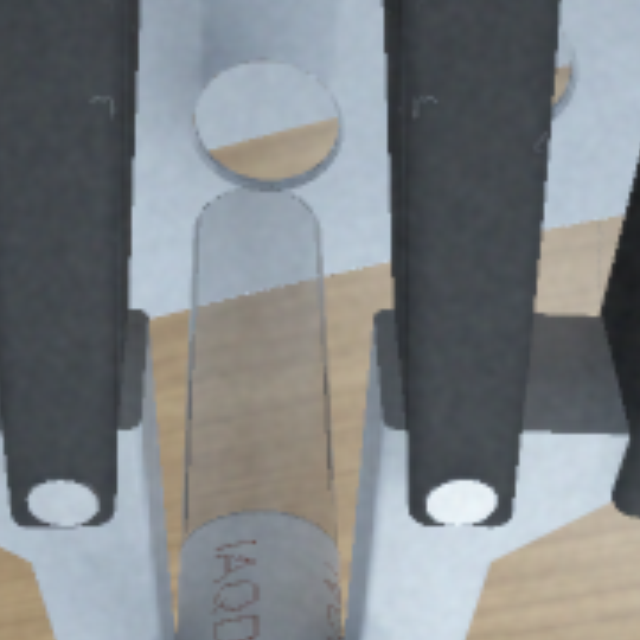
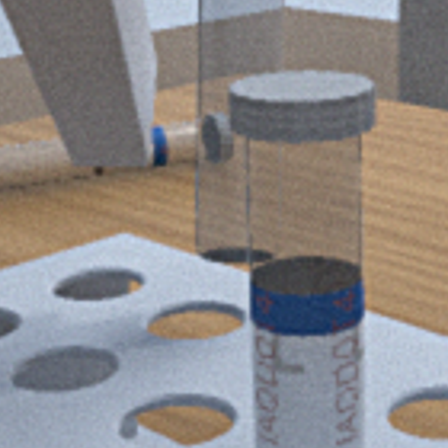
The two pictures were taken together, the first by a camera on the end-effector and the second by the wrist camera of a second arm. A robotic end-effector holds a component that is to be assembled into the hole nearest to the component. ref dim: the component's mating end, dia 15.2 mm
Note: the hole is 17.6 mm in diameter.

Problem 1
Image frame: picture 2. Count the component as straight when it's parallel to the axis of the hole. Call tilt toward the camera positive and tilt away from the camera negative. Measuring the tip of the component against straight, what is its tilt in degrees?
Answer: +7°

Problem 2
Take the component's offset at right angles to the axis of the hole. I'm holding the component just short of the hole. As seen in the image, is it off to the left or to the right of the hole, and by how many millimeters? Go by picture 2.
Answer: To the right, 8.0 mm

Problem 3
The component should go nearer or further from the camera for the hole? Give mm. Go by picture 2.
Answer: Nearer, 2.9 mm.

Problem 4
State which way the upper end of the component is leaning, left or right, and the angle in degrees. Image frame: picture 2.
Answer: Right, 3 degrees

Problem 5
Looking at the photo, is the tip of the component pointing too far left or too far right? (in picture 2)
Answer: It's pointing too far left.
